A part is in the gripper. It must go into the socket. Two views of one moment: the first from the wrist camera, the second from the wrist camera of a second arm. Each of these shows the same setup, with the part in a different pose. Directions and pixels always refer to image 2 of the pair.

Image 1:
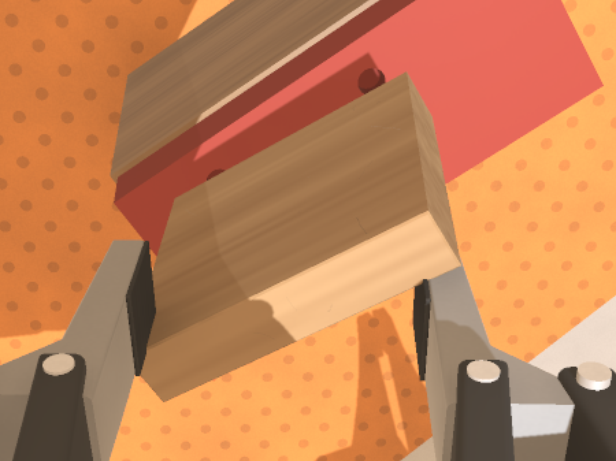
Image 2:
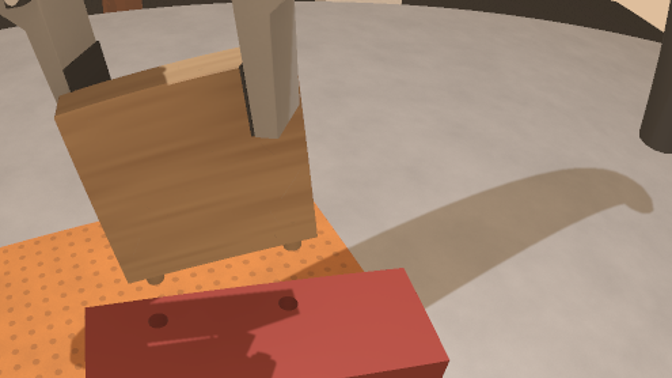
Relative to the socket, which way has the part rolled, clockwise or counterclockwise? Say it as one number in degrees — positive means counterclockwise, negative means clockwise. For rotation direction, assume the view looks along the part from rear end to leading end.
-1.2
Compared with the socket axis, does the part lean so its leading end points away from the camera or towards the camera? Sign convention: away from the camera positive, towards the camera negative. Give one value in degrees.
2.3
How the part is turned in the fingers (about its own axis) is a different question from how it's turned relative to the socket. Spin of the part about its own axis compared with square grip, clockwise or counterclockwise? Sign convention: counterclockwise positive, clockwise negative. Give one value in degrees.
30.4
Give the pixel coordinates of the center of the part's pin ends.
(224, 262)
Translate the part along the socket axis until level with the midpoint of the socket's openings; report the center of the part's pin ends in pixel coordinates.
(225, 304)

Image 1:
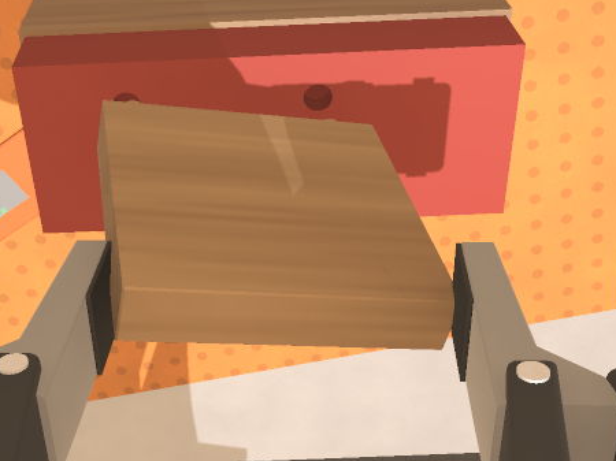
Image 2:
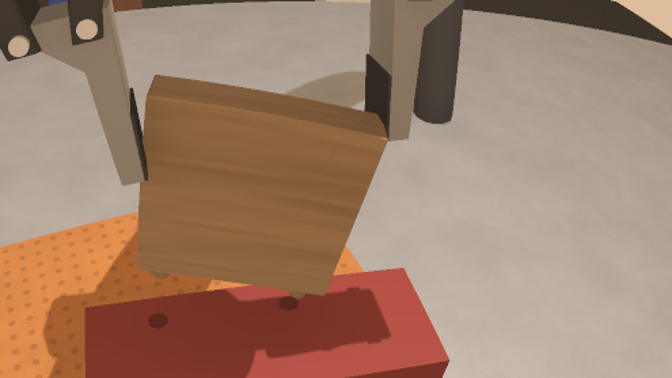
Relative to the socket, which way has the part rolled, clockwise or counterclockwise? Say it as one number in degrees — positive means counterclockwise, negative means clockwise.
-12.9
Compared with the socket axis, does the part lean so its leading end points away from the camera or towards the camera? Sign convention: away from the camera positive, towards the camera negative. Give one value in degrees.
3.9
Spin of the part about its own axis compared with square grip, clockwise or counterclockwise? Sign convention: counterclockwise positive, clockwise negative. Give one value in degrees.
-13.9
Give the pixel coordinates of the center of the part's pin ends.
(229, 282)
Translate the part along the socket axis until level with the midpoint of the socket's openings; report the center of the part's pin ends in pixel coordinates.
(229, 308)

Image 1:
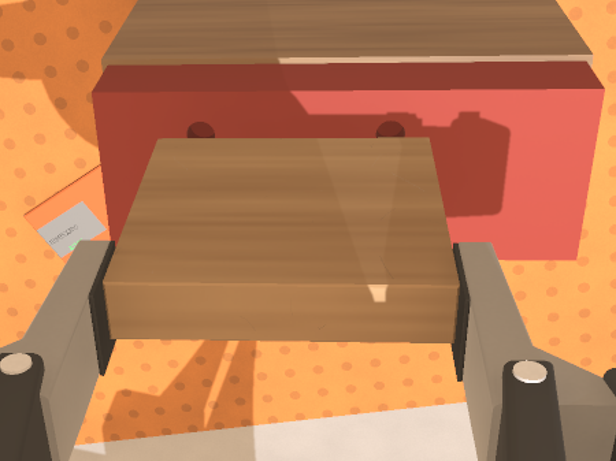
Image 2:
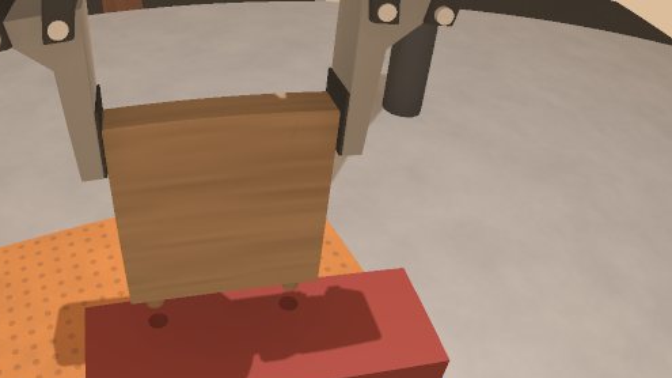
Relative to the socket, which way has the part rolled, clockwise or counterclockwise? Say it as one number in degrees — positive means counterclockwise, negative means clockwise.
0.0
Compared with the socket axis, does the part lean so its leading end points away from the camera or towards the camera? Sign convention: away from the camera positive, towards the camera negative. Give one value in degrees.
0.0
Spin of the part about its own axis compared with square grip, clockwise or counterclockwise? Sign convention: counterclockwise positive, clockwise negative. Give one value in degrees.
0.0
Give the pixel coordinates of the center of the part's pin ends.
(223, 293)
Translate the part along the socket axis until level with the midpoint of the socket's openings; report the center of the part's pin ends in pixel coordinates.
(223, 311)

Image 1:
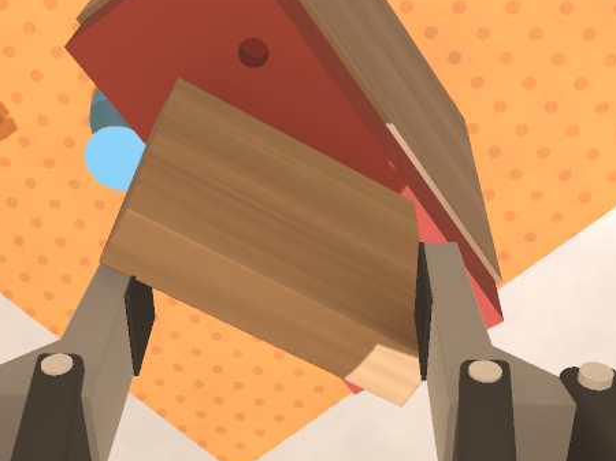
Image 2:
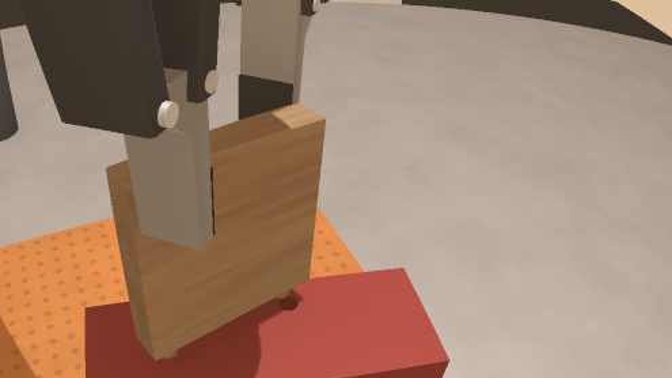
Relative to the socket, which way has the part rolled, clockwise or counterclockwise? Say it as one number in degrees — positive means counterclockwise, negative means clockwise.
25.6
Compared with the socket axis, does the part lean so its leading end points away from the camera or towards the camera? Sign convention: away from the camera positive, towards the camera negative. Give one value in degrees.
-1.4
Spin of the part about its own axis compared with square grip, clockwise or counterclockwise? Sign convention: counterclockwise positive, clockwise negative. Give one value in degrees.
-30.0
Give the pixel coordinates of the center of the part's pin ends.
(226, 321)
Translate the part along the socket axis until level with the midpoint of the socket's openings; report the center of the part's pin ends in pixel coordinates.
(226, 325)

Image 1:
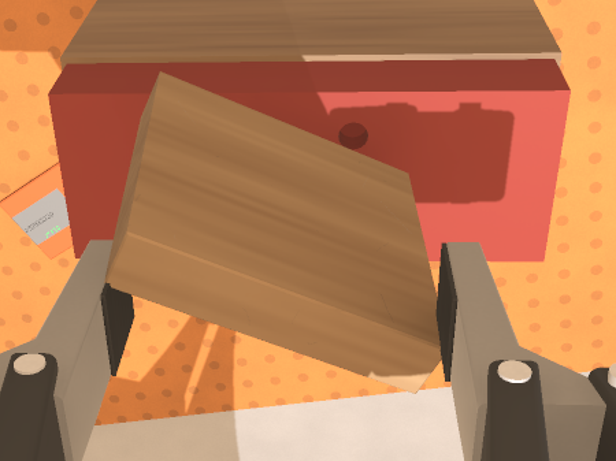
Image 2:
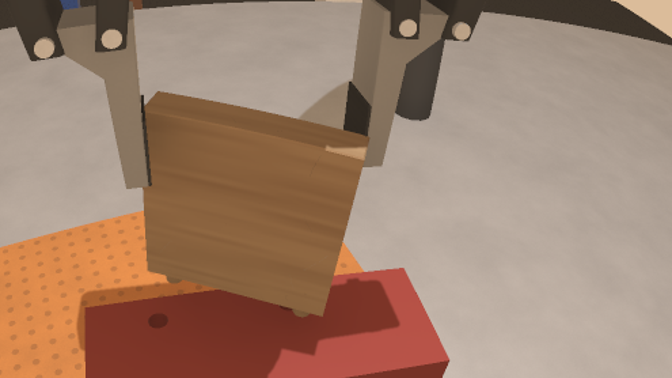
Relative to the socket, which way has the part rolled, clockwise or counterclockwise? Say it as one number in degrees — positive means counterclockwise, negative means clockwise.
-26.3
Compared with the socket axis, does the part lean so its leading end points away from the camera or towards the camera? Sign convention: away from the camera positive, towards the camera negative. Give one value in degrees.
2.2
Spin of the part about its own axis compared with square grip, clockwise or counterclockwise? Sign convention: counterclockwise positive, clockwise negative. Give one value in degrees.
-26.4
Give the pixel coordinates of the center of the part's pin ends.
(236, 294)
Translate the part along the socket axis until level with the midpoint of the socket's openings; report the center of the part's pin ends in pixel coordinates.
(236, 302)
